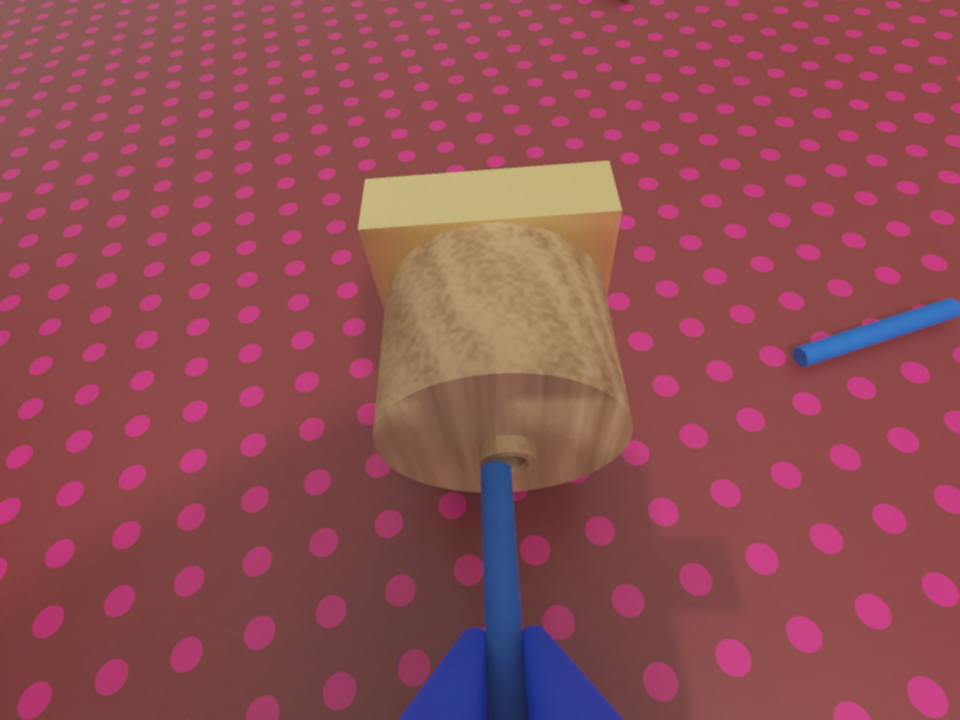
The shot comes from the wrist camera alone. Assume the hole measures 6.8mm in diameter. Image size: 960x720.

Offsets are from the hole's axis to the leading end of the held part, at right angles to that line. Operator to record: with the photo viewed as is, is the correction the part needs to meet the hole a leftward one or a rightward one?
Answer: Rightward
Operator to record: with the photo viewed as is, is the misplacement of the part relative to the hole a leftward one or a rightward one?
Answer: Leftward
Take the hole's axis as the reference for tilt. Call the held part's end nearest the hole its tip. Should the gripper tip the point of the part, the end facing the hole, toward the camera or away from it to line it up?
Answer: Toward the camera
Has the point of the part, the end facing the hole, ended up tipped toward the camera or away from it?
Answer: Away from it
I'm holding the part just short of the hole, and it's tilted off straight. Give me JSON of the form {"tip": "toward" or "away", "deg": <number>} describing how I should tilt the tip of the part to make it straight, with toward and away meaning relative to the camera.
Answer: {"tip": "toward", "deg": 4}
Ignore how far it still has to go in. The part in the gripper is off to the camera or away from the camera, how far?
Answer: To the camera, 2 mm.
